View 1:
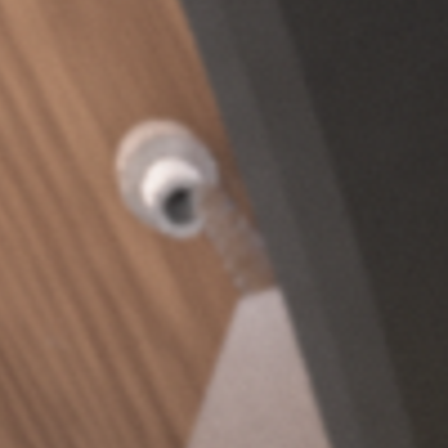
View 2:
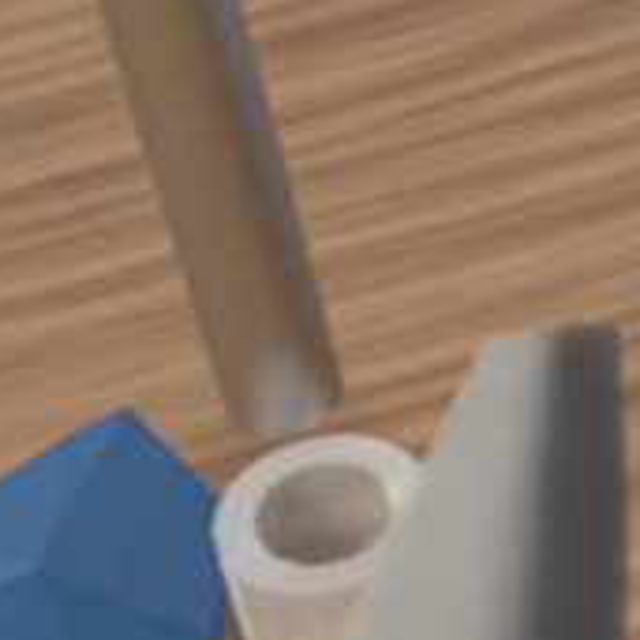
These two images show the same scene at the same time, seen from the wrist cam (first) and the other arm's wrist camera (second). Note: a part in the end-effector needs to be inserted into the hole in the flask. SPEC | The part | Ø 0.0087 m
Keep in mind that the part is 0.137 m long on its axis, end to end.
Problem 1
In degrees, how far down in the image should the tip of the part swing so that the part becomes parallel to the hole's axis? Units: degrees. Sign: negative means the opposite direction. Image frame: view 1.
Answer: 0
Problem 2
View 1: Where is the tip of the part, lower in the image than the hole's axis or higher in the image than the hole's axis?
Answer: Higher
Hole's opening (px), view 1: (181, 206)
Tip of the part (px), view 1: (207, 199)
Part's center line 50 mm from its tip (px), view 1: (235, 239)
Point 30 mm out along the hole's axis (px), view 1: (193, 230)
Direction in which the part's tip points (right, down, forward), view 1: [-0.01, -0.31, 0.95]
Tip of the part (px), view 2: (283, 393)
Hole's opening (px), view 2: (324, 513)
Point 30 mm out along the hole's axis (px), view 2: (232, 186)
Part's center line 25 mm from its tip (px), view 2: (202, 114)
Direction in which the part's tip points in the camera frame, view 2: [0.09, 0.67, 0.74]
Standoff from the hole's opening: 6.1 mm
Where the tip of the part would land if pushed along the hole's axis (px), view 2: (300, 454)
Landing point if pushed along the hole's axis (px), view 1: (204, 194)
